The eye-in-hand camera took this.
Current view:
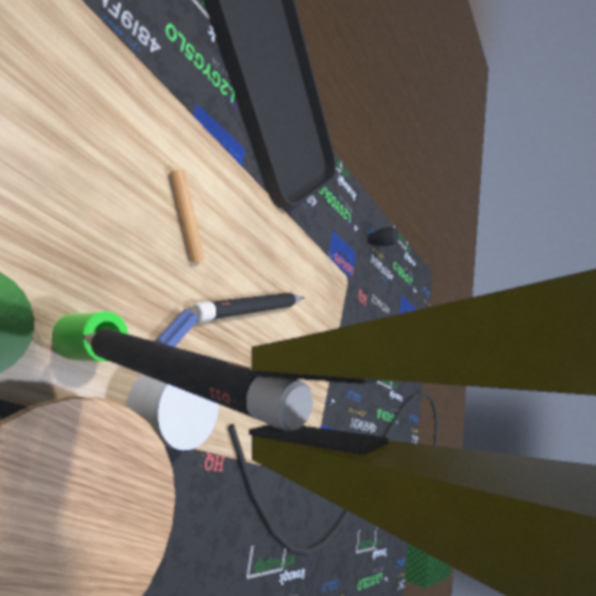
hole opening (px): [107, 336]
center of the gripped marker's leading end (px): [83, 336]
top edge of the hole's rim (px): [107, 320]
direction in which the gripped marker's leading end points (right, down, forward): [-0.69, -0.14, 0.71]
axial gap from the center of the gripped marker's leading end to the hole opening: 1 mm
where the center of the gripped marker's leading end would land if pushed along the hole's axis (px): [82, 336]
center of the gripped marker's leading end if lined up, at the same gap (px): [109, 336]

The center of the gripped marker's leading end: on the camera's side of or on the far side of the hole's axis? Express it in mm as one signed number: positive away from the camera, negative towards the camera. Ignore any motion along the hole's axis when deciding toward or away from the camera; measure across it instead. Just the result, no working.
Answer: -12

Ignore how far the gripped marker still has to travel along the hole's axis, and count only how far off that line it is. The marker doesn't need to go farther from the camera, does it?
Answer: Yes, it does.

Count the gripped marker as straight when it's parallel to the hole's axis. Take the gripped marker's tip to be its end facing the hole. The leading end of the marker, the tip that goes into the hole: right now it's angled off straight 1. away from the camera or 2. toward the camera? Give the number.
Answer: 1

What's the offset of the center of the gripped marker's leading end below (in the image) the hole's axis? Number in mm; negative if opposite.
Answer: 0
